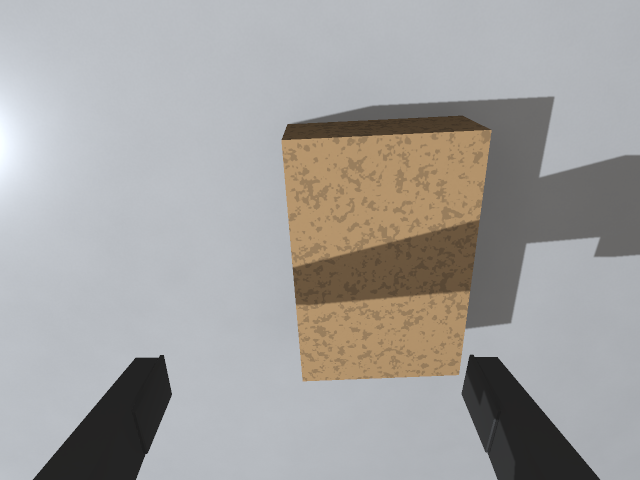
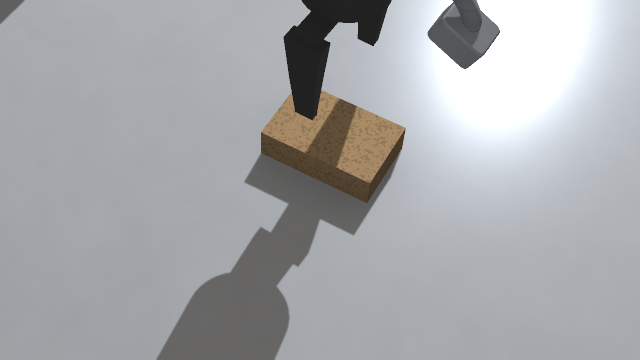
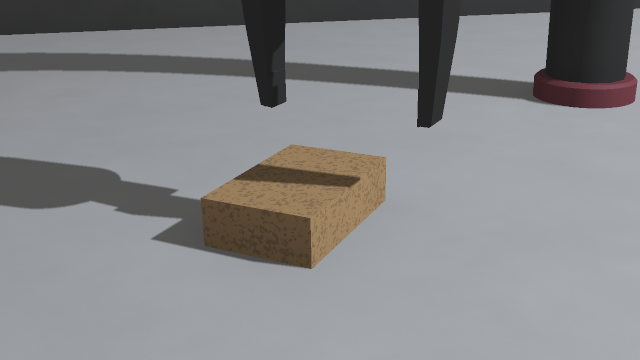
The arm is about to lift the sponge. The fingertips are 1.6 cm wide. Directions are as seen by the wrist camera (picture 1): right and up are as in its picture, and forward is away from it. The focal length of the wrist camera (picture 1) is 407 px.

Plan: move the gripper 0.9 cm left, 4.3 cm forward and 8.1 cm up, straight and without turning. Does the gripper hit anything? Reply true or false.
true
